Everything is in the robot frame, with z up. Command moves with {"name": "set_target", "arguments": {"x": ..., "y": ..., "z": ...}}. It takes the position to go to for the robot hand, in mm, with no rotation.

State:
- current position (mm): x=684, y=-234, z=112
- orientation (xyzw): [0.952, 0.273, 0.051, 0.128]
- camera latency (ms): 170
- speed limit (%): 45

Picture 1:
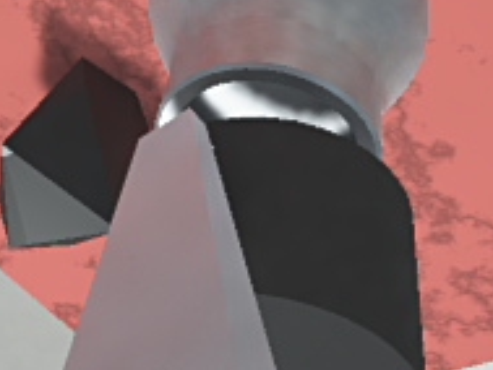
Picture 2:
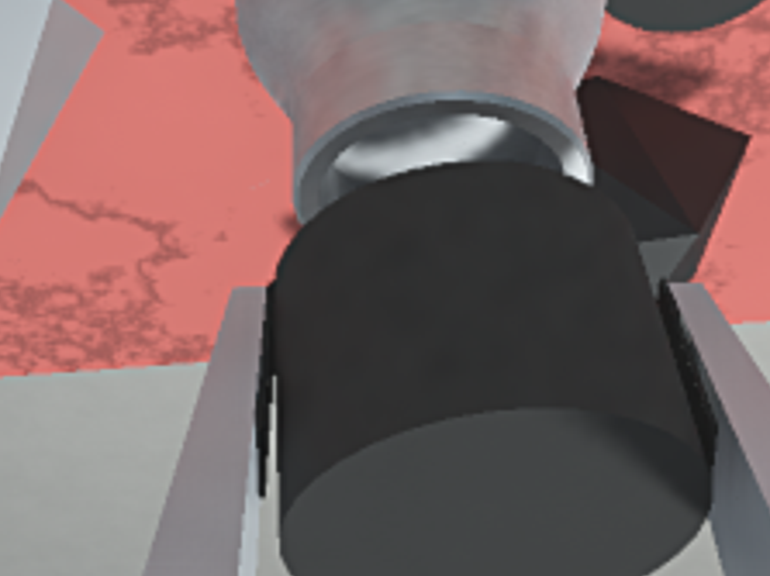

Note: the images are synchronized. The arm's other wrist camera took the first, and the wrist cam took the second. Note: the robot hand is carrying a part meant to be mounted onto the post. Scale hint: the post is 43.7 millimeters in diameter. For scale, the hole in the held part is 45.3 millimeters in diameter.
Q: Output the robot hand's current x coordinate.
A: 684
